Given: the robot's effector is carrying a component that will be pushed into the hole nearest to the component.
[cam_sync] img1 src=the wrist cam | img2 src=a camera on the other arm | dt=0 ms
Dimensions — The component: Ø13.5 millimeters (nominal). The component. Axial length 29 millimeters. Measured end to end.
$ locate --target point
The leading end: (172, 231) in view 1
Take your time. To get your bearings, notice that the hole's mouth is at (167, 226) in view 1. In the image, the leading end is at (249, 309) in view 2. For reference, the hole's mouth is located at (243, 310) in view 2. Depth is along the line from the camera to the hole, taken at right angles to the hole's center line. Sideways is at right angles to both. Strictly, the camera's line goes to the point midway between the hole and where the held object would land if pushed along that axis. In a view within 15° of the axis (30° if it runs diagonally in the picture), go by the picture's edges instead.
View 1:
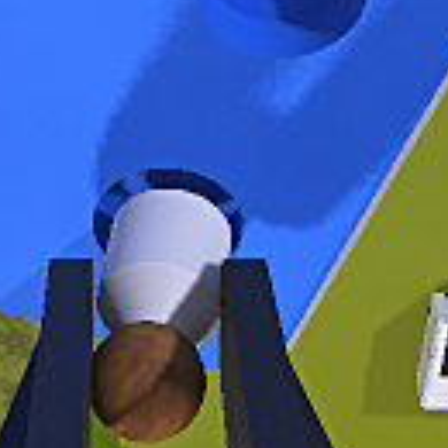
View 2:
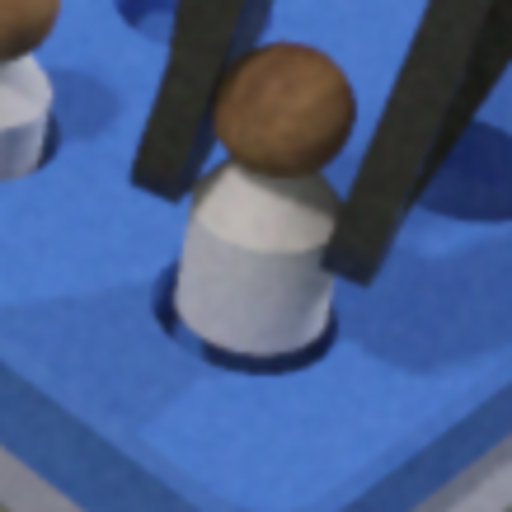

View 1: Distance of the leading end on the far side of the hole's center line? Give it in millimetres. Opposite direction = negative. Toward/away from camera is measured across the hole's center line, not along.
0.2
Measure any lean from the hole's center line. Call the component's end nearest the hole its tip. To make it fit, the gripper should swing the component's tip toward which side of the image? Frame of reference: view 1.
Left
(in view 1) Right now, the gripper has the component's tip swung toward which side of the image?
Right
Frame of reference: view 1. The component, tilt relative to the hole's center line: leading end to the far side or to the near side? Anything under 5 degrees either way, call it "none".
none
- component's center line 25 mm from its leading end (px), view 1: (143, 397)
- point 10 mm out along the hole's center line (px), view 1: (163, 287)
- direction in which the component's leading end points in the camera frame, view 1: [0.14, -0.60, 0.79]
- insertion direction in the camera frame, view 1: [0.06, -0.61, 0.79]
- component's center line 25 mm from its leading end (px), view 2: (287, 90)
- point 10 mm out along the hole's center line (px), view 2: (265, 230)
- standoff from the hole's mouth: 0.6 mm
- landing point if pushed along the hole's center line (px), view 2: (248, 314)
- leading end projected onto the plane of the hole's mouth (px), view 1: (172, 228)
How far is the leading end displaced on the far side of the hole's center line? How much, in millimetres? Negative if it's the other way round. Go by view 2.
-0.3
